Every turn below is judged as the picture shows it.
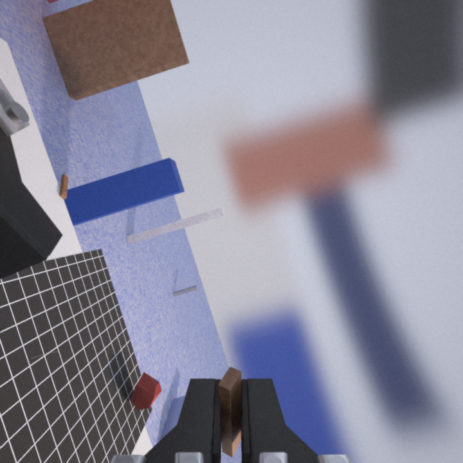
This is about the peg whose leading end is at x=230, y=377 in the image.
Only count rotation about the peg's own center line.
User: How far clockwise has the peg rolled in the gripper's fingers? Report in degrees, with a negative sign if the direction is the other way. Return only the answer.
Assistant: +28
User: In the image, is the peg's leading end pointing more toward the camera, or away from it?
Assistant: Toward
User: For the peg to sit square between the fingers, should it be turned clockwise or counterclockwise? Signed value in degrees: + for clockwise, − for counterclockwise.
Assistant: -28
